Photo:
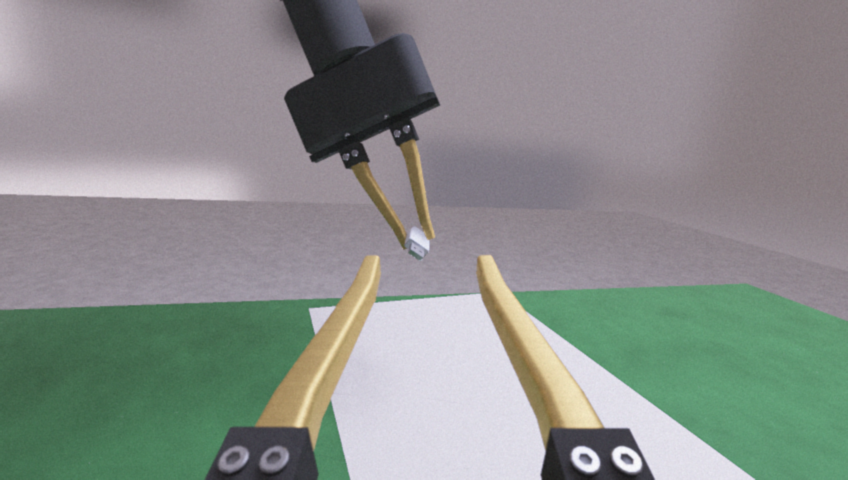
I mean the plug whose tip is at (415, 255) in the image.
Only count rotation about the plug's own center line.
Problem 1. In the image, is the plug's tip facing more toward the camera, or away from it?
Toward

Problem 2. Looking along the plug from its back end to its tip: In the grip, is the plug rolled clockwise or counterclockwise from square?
Clockwise
